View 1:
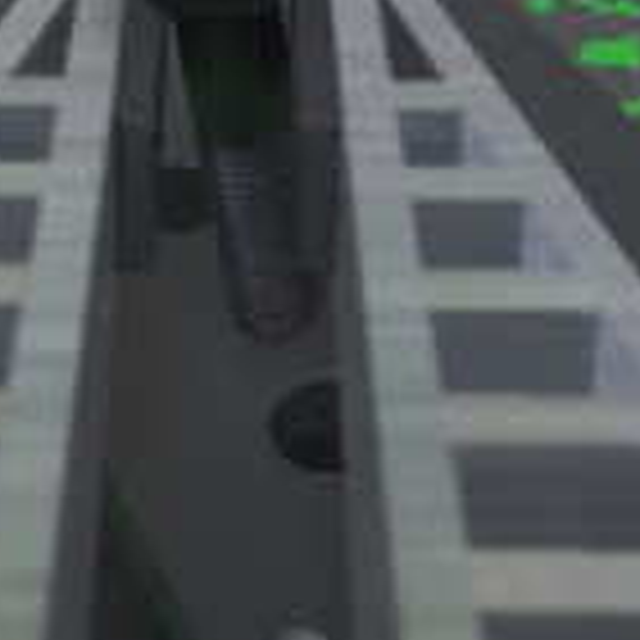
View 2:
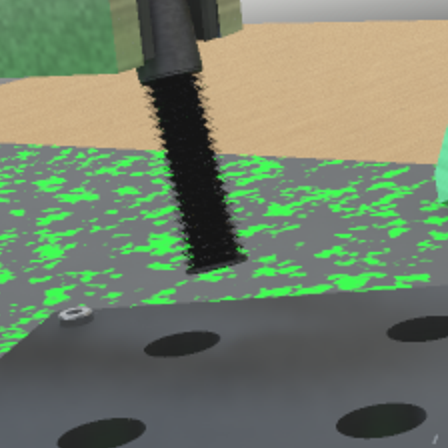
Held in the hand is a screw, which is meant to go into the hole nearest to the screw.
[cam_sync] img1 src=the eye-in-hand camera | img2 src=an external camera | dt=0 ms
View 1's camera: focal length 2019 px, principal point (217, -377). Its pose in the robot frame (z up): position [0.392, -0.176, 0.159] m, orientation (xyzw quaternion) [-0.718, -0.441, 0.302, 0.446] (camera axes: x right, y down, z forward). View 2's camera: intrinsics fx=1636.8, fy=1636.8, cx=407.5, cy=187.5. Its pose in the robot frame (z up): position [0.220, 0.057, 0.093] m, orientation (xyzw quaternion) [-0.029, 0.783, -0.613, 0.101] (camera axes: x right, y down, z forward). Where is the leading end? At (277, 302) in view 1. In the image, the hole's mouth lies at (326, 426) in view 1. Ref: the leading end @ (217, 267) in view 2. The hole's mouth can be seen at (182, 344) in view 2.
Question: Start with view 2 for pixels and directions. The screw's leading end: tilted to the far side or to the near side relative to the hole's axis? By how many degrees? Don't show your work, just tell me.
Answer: Near side, 11°
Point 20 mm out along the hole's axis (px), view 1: (321, 229)
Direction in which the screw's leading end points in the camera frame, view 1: [0.12, 0.80, 0.58]
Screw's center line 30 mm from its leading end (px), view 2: (158, 21)
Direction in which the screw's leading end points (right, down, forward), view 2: [0.23, 0.97, 0.05]
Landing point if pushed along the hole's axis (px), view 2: (228, 337)
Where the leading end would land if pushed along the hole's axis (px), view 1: (280, 386)
